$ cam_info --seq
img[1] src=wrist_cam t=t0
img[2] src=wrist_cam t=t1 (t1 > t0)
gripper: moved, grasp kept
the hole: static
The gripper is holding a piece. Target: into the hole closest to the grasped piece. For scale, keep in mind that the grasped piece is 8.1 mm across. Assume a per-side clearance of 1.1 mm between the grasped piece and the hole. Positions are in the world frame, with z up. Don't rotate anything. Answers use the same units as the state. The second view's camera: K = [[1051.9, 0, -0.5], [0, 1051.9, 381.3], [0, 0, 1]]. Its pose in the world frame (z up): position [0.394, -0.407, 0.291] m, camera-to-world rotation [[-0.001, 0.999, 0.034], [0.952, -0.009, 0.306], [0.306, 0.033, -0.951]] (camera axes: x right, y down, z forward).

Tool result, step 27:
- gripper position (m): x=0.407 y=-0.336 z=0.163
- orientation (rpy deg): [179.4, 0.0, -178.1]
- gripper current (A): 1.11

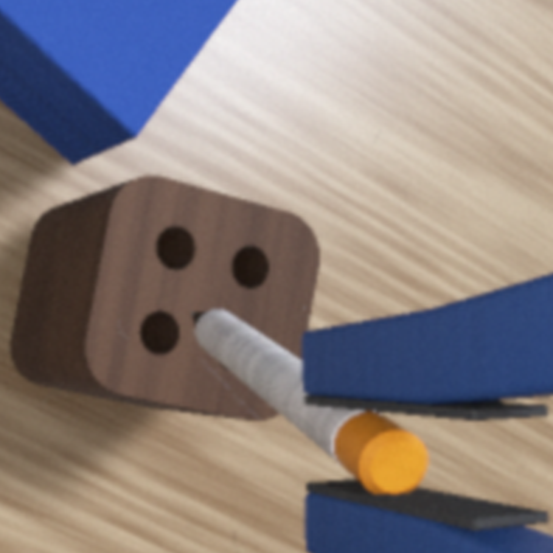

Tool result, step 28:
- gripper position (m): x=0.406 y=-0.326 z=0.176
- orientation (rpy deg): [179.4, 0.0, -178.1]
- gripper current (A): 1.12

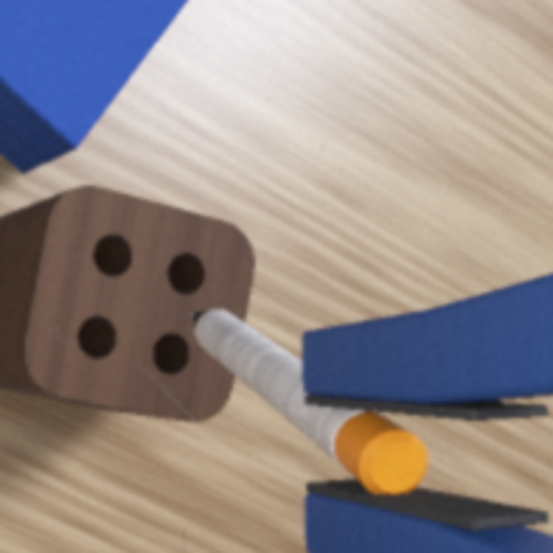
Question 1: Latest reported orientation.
[179.4, 0.0, -178.1]
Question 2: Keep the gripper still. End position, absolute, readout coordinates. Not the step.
x=0.406 y=-0.326 z=0.176
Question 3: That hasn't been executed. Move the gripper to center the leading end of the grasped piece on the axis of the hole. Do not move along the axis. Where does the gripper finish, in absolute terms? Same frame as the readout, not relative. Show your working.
Now at x=0.406 y=-0.326 z=0.176
Move by x=0.005 y=-0.005 z=0.000
x: 0.406 + 0.005 = 0.411
y: -0.326 - 0.005 = -0.331
z: 0.176 + 0.000 = 0.176
Final answer: x=0.411 y=-0.331 z=0.176
